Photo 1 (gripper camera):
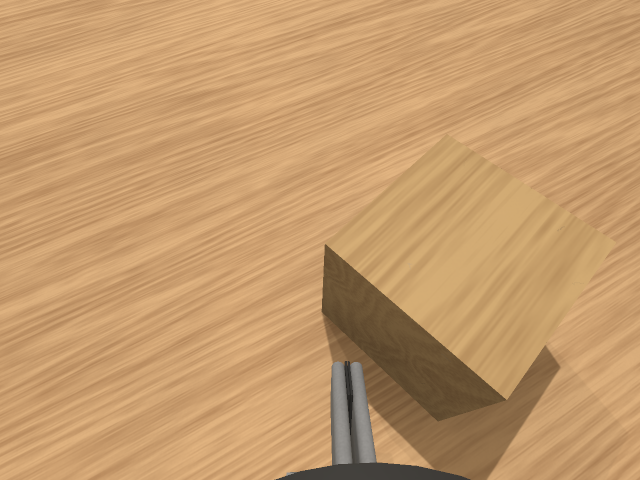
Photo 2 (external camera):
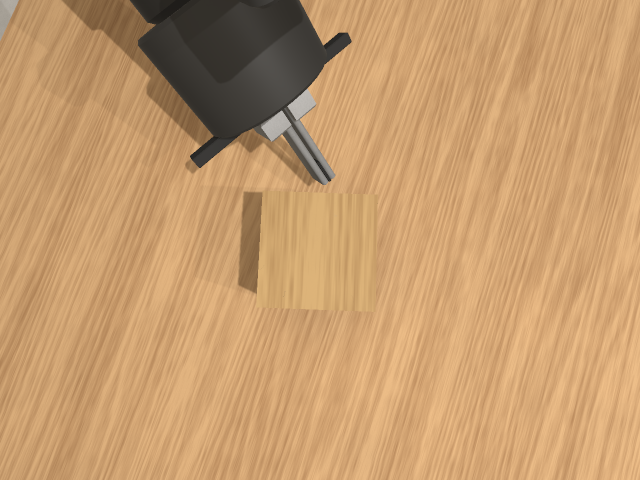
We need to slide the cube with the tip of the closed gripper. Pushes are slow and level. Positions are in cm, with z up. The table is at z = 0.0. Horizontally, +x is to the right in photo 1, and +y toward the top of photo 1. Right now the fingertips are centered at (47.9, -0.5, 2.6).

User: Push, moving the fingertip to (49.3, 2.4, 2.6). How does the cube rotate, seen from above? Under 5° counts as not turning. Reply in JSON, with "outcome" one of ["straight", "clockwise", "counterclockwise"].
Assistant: {"outcome": "clockwise"}

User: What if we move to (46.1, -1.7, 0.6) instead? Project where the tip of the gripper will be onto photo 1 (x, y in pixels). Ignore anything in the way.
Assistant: (293, 428)
